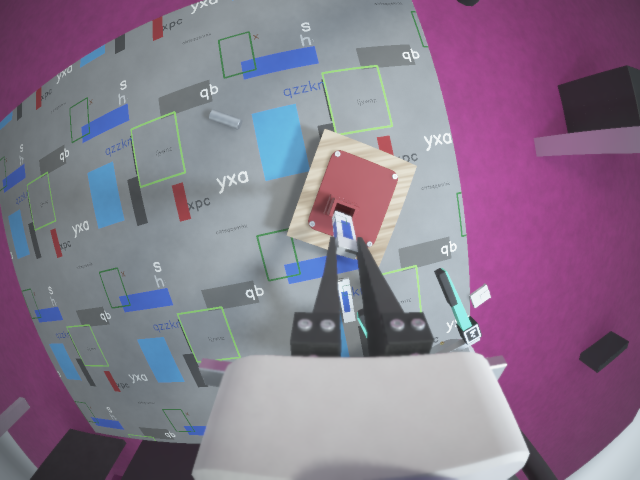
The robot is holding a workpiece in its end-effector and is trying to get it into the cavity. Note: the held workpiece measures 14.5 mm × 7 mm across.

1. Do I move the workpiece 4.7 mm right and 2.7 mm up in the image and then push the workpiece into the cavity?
Not yet. Tilt the workpiece's back end 3° right and 18° up in the image, pivoting on its tip. Then make that move, and push it straight in.

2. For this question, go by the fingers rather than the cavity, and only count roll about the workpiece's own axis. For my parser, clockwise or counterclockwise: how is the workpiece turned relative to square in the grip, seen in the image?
clockwise

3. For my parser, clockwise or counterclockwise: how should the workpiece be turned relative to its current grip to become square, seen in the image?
counterclockwise
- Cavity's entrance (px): [344, 211]
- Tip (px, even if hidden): [341, 216]
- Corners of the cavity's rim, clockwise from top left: [336, 202], [355, 209], [351, 220], [332, 213]
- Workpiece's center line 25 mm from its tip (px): [343, 230]
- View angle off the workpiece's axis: 25°
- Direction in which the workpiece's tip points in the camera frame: [0.00, -0.46, 0.89]

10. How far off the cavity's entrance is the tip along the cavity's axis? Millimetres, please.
Can't tell exactly when looking along the axis: about 0 to 27 mm. A side view would help.
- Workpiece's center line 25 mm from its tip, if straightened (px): [345, 220]
